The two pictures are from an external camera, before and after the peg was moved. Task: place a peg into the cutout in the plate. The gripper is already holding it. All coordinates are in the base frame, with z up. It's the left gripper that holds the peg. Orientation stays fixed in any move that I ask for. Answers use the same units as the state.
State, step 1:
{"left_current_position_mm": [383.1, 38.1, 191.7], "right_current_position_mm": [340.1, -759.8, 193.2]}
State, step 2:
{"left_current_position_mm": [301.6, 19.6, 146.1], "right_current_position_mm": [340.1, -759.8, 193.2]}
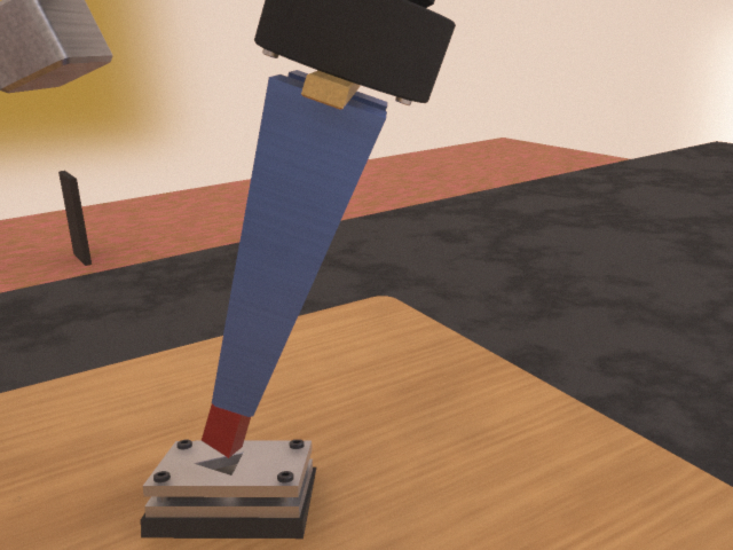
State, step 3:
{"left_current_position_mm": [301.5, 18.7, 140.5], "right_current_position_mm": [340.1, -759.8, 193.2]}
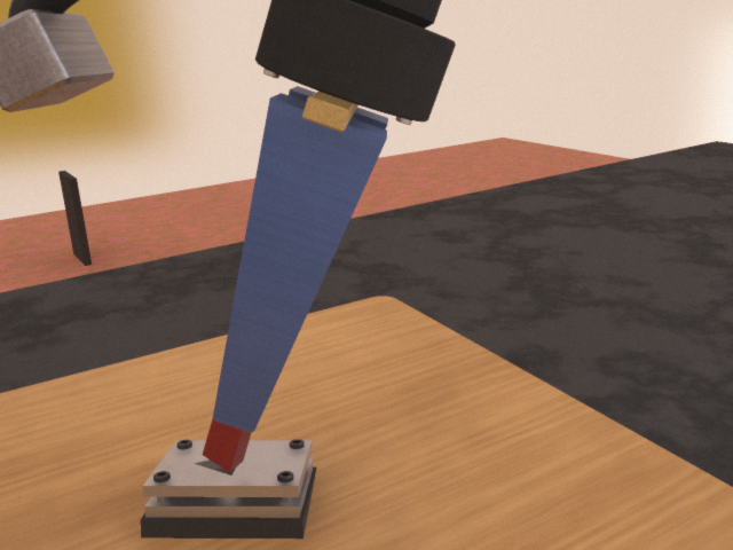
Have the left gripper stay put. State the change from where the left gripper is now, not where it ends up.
[0.0, 0.0, 0.0]
